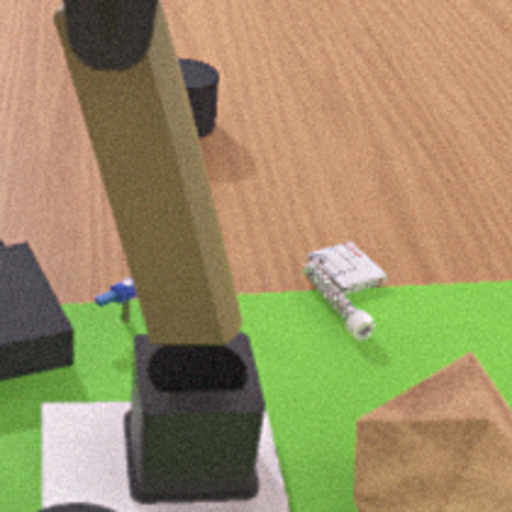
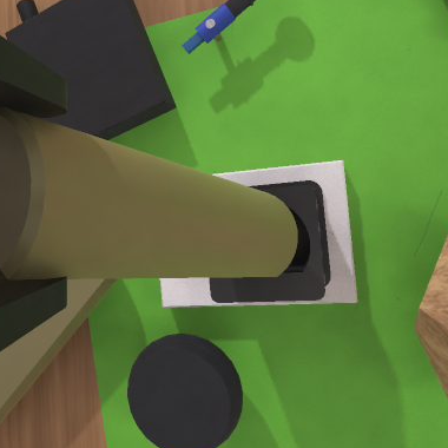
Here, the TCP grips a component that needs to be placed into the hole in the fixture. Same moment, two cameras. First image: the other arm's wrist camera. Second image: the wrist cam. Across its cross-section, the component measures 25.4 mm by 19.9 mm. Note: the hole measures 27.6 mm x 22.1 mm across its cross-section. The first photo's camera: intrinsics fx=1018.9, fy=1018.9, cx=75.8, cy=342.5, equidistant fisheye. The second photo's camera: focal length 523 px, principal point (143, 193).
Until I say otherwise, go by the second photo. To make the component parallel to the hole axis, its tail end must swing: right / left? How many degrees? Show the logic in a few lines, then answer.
Tip at (253, 237)
50 mm back along its center line: (151, 222)
If it were straight, that would be at (220, 258)
The difference has a component of 72.4 px left
At about 5.09 px/mm, that's 72.4 / 5.09 = 14.2 mm
Its tail end leans asin(14.2 / 50) = 16° that way, so its tip points right
Final answer: right, 16°

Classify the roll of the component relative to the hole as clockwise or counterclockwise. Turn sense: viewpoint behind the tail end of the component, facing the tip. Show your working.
Across its tip, its midline runs from (242, 266) to (265, 207)
Matched to the hole, that would run from (255, 269) to (252, 205)
So it's rolled about 25° clockwise
Final answer: clockwise

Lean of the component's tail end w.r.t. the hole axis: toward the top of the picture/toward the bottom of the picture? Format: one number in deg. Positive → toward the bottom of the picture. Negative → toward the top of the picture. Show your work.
Tip at (253, 237)
50 mm back along its center line: (151, 222)
If it were straight, that would be at (220, 258)
The difference has a component of 32.7 px toward the top of the picture
At about 5.23 px/mm, that's 32.7 / 5.23 = 6.3 mm
Its tail end leans asin(6.3 / 50) = 7° that way, so its tip points toward the bottom of the picture
Final answer: -7

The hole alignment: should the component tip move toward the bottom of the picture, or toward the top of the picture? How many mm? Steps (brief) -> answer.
Tip at (253, 237), hole at (261, 245)
Gap along the axis ≈ 10.6 mm
Pushed straight in, it lands at (258, 234)
Its miss has a component of 11.2 px toward the top of the picture
Scale that way ≈ 3.4 px/mm
Offset = 11.2 / 3.4 = 3.3 mm
Final answer: down, 3.3 mm

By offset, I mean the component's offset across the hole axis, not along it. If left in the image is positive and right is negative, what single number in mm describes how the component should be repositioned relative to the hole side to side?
-0.8 mm
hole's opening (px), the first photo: (197, 370)
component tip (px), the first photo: (197, 332)
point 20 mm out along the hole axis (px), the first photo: (203, 312)
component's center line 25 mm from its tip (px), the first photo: (175, 250)
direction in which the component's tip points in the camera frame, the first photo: [0.28, 0.83, 0.49]
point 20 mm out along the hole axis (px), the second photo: (252, 252)
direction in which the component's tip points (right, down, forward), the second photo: [0.57, 0.13, 0.81]
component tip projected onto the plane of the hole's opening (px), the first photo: (194, 362)

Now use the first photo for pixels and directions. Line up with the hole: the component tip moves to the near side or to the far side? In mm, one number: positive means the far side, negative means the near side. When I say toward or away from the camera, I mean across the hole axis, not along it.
-3.2

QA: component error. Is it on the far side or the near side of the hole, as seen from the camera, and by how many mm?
Far side, 3.2 mm
